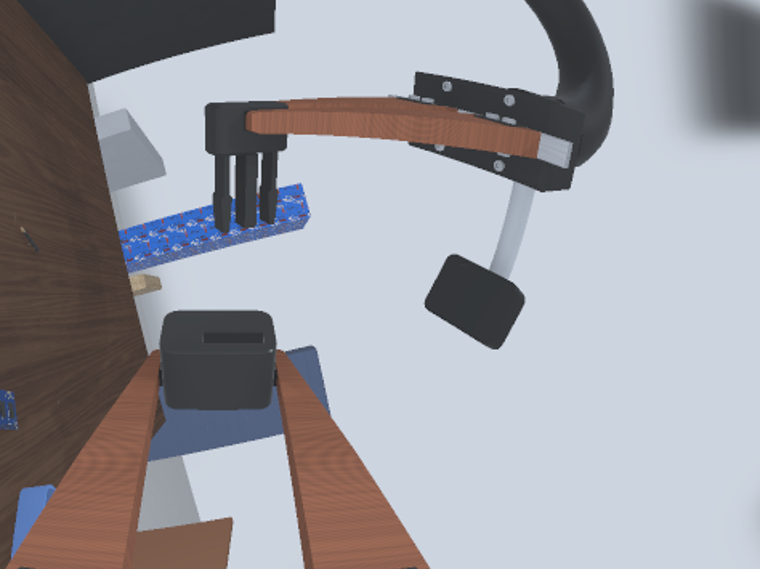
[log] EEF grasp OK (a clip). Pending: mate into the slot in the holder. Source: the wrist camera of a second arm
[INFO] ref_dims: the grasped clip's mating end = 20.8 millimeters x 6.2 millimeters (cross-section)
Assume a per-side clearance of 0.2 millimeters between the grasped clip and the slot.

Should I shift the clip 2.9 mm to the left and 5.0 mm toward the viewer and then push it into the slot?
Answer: No. Roll the clip 29° clockwise, as seen from its rear end. Then make that move, and guide it straight in.
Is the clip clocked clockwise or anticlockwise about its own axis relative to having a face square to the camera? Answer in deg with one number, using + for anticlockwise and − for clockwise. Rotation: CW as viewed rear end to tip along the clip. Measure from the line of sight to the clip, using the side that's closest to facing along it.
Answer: 32
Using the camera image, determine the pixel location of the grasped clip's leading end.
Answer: (245, 225)
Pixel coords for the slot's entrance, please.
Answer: (233, 337)
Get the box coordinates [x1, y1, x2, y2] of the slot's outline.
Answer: [202, 332, 264, 343]
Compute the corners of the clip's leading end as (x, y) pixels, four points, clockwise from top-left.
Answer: (214, 227), (264, 218), (275, 223), (224, 233)
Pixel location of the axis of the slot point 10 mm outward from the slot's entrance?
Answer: (234, 313)
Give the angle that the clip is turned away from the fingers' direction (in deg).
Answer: 90°
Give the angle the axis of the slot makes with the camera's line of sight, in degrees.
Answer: 55°
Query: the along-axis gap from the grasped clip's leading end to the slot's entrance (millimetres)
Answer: 39.4 mm
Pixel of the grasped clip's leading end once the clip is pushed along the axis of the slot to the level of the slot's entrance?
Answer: (241, 329)
